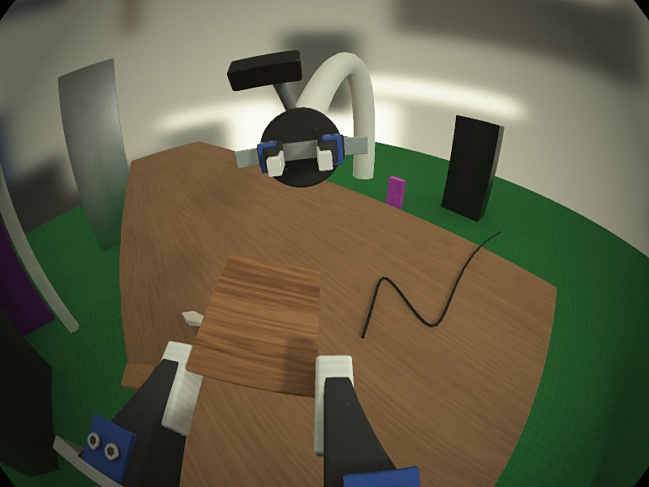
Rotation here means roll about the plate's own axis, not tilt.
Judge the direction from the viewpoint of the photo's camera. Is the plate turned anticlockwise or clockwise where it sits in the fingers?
clockwise
